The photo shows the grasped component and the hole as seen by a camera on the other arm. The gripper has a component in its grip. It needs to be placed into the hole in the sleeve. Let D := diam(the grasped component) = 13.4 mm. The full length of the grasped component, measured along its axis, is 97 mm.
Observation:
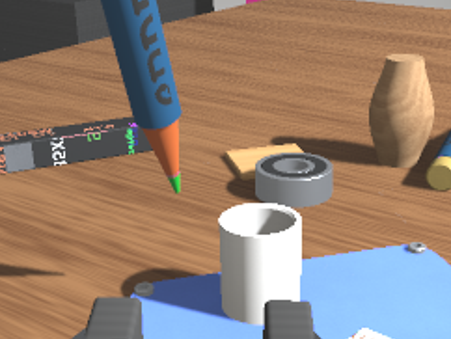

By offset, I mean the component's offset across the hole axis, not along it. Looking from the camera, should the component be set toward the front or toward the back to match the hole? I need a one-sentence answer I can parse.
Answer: It should be set toward the front.
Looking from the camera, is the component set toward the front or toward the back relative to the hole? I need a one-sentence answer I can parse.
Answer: It is set toward the back.
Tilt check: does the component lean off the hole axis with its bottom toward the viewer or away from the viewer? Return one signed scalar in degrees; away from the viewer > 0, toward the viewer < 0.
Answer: 17
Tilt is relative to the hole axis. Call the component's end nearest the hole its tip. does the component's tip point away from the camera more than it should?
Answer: yes
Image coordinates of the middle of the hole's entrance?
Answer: [260, 219]
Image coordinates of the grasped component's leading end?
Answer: [177, 191]
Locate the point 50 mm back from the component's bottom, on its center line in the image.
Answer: [140, 47]
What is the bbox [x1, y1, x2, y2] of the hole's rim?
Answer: [227, 205, 293, 233]
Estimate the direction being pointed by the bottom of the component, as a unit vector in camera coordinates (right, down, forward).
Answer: [0.12, 0.74, 0.66]
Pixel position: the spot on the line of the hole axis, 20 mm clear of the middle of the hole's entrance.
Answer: [259, 157]
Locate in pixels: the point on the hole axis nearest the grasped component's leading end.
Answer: [260, 197]
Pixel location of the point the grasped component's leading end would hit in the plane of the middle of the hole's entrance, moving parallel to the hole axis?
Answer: [178, 213]
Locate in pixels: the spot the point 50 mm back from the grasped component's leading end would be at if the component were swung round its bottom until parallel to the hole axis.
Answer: [168, 26]
